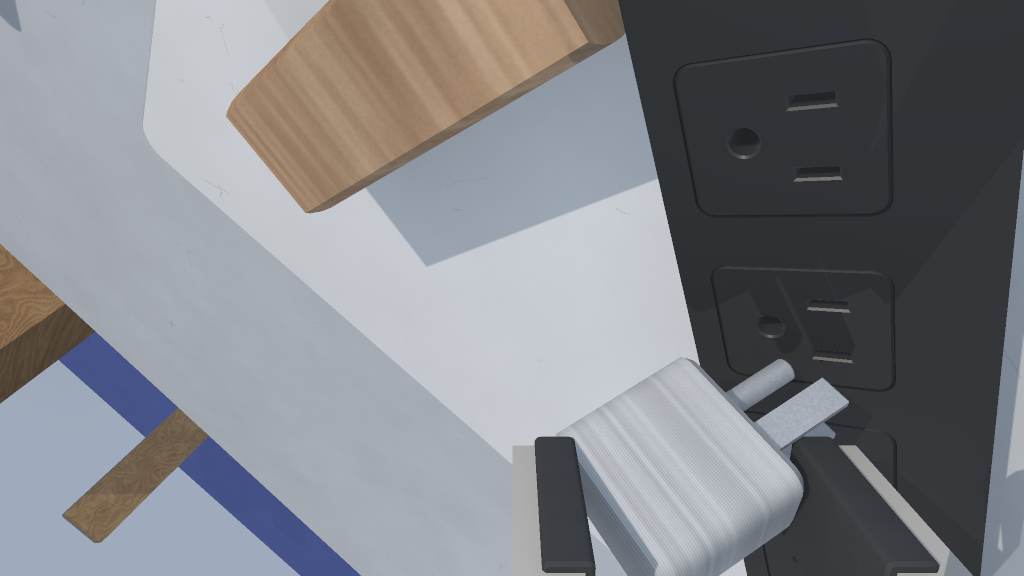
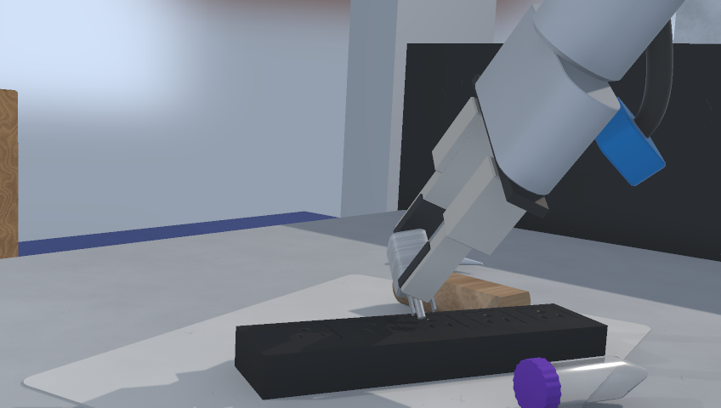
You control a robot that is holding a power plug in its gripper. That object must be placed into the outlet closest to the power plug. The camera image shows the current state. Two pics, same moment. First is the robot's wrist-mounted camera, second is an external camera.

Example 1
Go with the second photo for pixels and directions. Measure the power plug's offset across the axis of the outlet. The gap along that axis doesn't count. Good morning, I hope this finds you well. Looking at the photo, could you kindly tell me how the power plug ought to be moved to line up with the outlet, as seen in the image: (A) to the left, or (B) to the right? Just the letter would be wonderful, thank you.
B
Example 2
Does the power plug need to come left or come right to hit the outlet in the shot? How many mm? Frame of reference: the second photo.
Right, 8.0 mm
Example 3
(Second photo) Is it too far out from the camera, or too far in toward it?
Too far in toward the camera, 6.6 mm.
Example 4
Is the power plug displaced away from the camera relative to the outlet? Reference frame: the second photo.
No
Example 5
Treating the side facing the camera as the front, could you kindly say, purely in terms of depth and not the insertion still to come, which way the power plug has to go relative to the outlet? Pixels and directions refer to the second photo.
Toward the back
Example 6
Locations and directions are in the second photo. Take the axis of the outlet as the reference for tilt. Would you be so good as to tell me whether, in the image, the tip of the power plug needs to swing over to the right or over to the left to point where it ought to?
It needs to swing 17° over to the left.
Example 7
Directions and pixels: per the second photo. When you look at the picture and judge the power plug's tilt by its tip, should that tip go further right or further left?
The tip should go further left.
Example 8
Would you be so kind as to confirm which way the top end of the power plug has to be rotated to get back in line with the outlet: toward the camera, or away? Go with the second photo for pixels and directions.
Toward
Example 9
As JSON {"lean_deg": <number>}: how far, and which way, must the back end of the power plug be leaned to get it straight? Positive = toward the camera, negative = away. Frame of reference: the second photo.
{"lean_deg": 31}
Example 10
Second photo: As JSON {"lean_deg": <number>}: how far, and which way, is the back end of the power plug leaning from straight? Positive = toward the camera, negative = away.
{"lean_deg": -31}
